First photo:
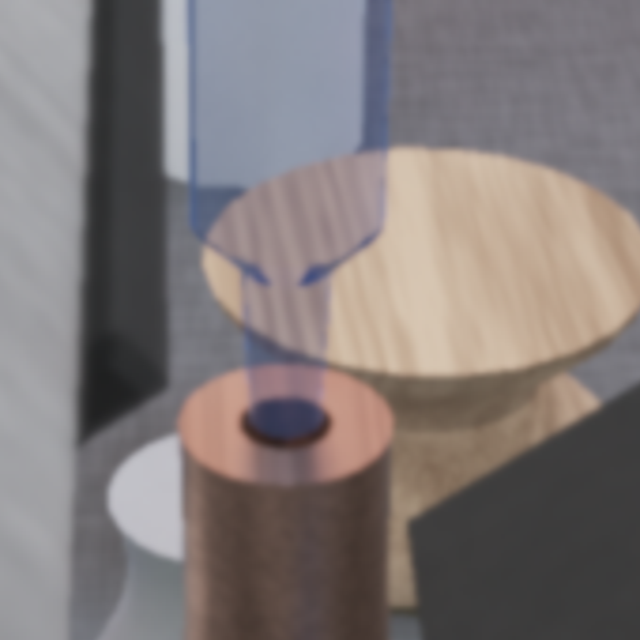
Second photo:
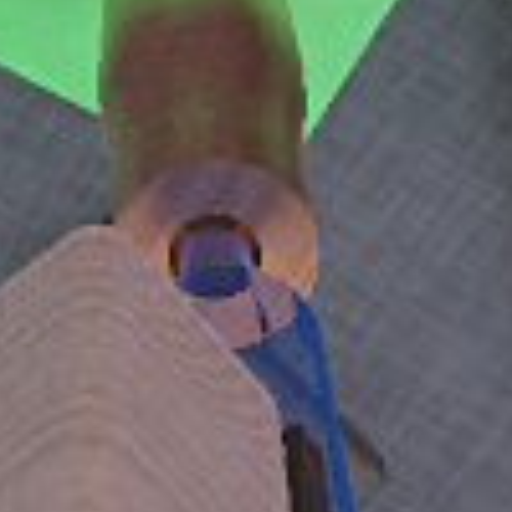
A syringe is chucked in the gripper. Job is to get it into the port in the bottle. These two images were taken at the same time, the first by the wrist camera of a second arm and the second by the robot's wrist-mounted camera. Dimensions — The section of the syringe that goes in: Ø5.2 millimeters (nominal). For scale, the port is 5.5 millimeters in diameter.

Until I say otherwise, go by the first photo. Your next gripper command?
It's lined up and straight, so push it straight in.
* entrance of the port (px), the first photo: (285,422)
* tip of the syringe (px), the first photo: (285,417)
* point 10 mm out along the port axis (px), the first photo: (284,275)
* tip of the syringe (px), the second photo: (214,259)
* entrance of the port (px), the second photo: (214,257)
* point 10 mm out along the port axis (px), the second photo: (220,326)
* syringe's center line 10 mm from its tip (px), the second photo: (221,330)
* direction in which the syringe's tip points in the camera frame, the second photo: [-0.01, -0.57, 0.82]
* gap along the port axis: 0.4 mm
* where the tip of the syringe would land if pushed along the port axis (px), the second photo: (214,257)
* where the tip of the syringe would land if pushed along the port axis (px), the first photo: (285,422)
